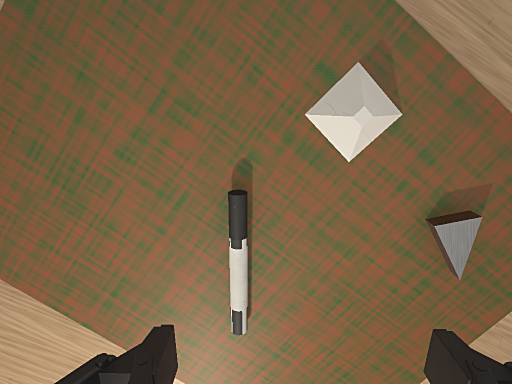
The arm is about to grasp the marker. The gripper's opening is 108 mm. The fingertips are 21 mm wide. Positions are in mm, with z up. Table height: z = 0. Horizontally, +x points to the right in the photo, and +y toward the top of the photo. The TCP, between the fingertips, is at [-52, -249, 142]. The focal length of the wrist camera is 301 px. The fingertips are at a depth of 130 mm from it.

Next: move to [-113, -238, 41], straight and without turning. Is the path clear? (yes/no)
yes

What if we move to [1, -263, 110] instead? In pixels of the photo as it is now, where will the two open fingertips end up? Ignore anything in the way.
[290, 321] and [490, 324]

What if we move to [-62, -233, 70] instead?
[190, 238] and [358, 240]

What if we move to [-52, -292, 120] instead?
[193, 377] and [392, 381]
